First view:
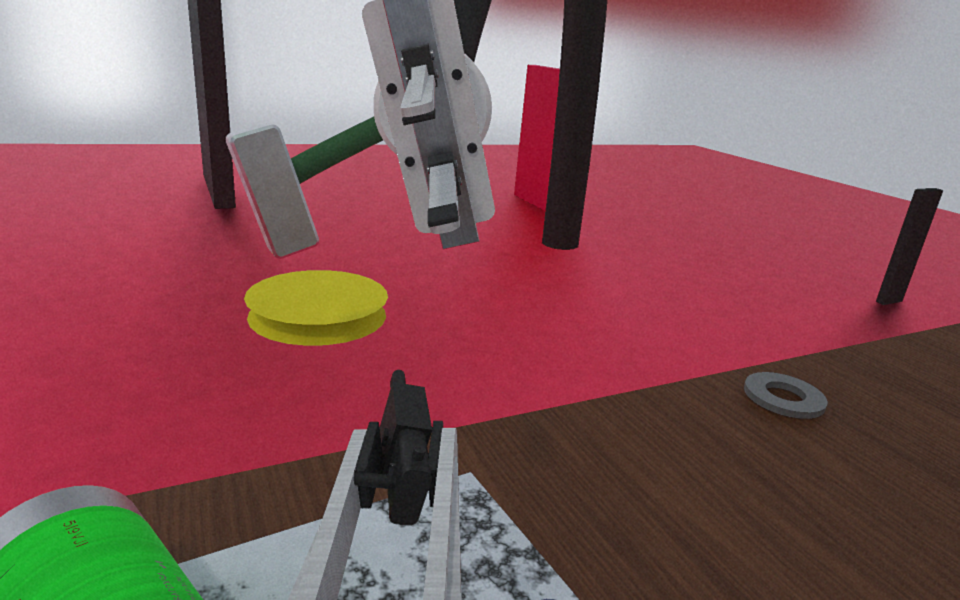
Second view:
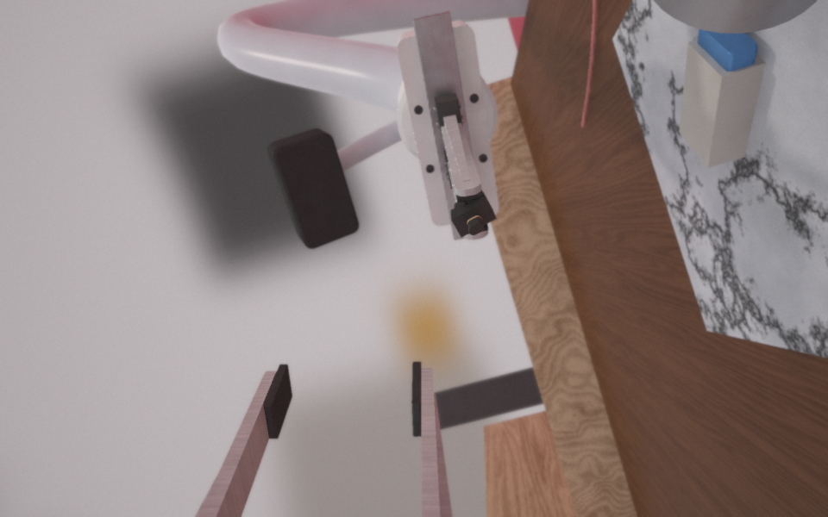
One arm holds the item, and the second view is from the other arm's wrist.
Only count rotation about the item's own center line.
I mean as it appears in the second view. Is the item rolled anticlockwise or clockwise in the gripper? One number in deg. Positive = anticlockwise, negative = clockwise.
18.8
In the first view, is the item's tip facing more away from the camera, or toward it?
Away
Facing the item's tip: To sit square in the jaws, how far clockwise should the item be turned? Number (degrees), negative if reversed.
18.8
